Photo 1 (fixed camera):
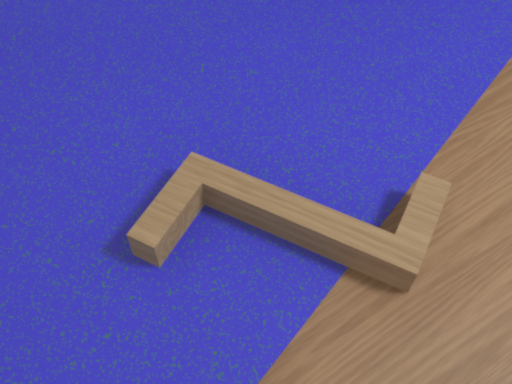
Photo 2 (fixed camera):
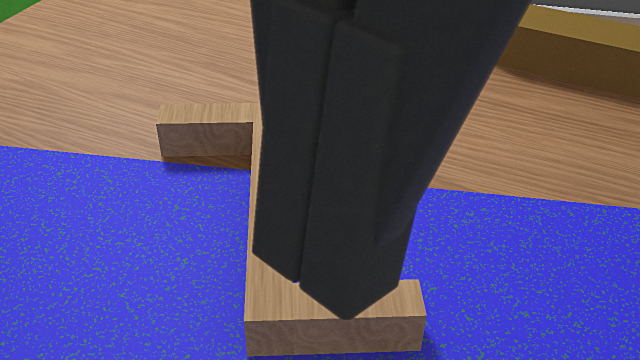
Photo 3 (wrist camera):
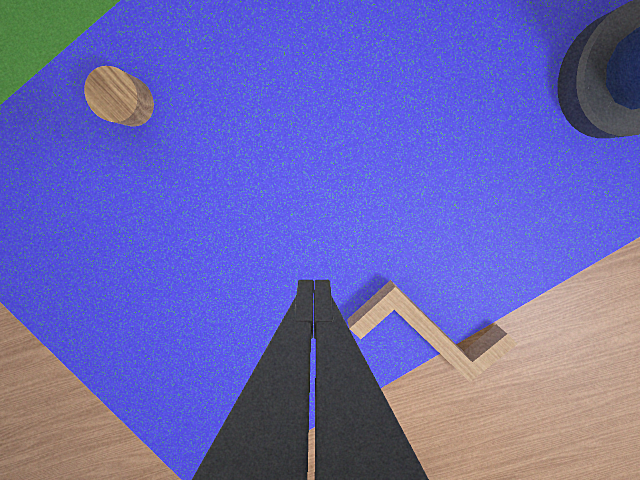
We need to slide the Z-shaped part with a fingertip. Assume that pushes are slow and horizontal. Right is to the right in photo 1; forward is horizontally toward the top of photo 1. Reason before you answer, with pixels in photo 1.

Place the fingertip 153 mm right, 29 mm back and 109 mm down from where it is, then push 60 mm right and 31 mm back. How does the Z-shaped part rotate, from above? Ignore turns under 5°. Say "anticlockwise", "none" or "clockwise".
Center of mass: (294, 218)
Path: (352, 176) to (493, 230)
Looking along the push, its line passes 35 mm left of the center of mass.
Pushing on the left turns it clockwise.
Answer: clockwise
